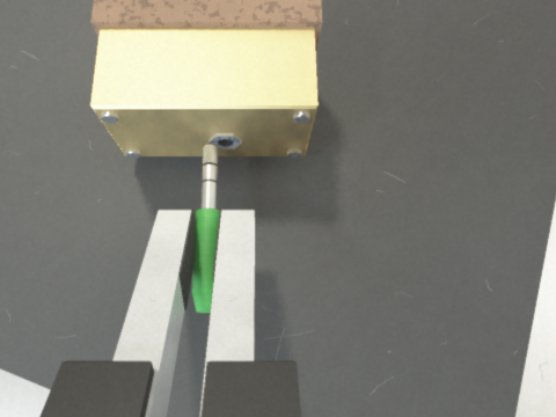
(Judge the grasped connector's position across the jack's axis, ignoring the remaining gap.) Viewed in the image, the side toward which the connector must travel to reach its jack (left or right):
Right
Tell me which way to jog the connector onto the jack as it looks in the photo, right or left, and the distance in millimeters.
Right, 6.2 millimeters
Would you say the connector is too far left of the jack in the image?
Yes
